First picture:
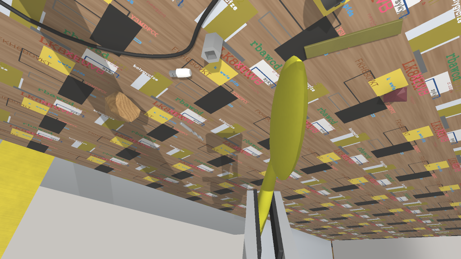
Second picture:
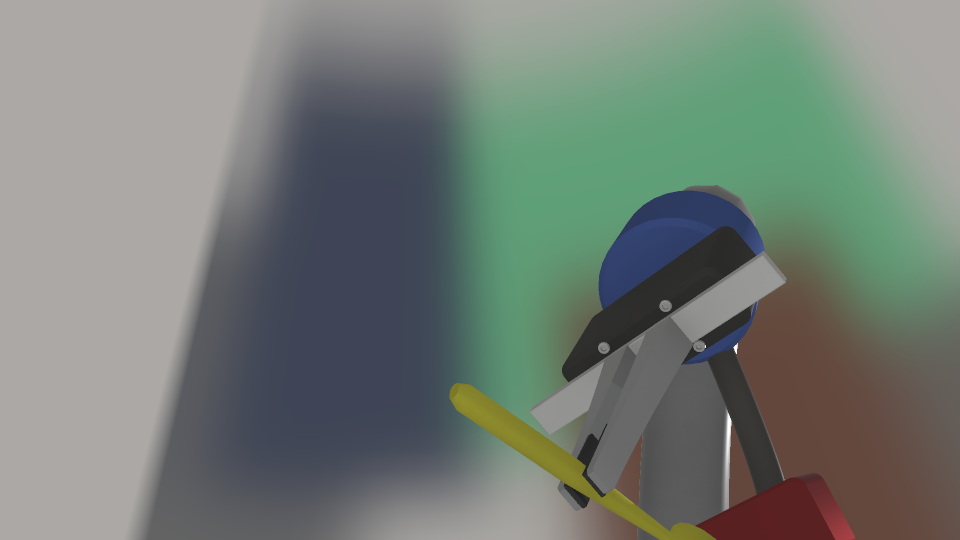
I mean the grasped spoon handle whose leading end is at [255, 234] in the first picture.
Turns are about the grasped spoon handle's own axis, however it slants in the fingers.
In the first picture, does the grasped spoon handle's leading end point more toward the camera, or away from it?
Away
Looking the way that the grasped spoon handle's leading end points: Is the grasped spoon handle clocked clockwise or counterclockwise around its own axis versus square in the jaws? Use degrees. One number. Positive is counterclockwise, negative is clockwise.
2.9
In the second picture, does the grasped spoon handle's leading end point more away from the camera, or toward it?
Toward
